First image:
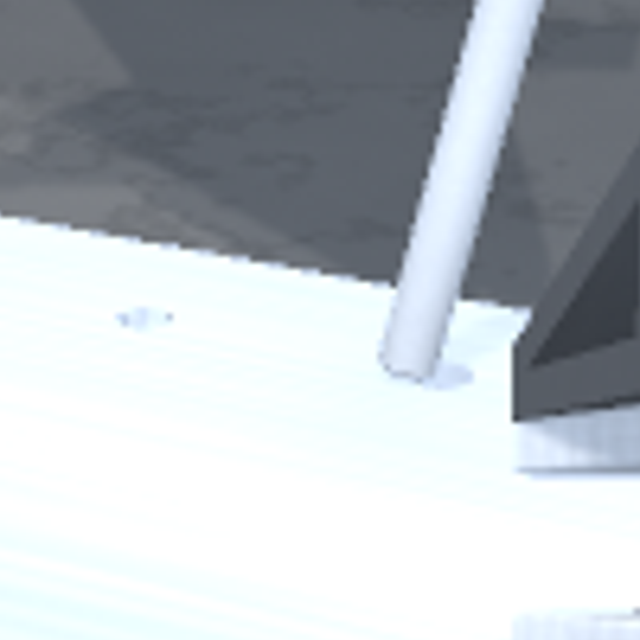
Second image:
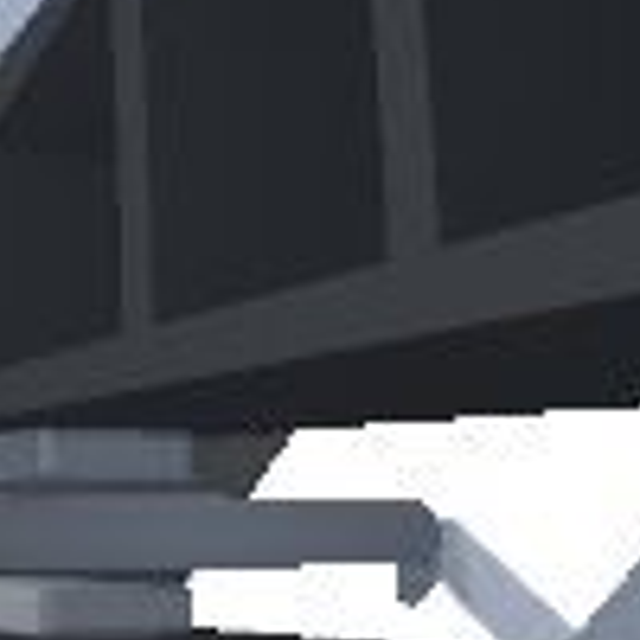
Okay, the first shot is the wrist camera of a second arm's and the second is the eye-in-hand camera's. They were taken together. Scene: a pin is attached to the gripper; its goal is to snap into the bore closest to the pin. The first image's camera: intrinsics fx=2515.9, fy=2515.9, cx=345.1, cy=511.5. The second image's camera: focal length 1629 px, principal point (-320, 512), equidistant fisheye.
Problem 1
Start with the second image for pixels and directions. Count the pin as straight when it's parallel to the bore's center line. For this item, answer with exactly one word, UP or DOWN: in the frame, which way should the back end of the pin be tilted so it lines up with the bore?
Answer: UP
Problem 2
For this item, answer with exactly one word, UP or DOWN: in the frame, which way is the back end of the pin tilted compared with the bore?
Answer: DOWN
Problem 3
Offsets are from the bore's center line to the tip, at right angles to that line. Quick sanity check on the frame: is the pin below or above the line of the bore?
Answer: Above
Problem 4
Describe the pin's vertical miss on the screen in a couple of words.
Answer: Too far up
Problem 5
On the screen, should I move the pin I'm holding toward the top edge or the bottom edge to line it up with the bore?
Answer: bottom
